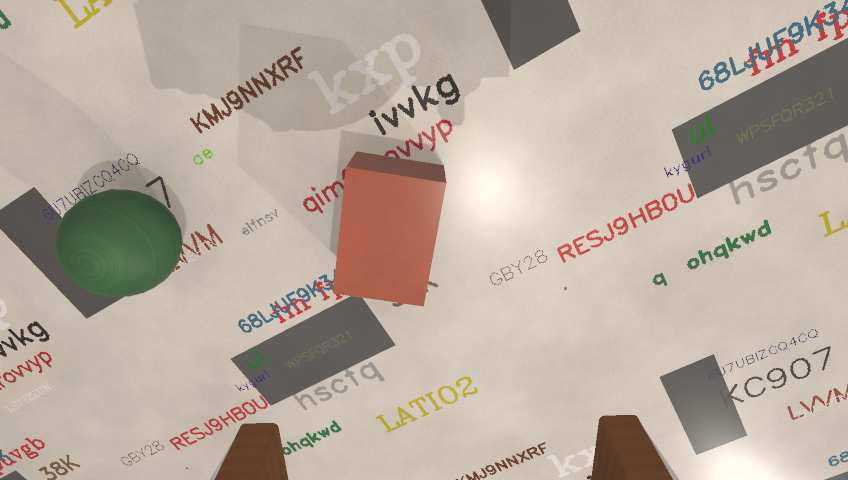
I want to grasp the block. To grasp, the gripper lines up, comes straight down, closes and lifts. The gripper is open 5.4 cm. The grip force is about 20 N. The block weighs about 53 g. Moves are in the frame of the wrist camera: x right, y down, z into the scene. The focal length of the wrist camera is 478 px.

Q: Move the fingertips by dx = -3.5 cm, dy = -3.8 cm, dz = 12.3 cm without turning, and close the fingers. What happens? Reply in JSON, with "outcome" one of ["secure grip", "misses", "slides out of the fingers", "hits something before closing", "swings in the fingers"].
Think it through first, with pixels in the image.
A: Open fingertips: (288, 241) and (412, 237)
Their height above the table: 1.2 cm
Way in: a finger hits the block at (411, 233).
Answer: {"outcome": "hits something before closing"}
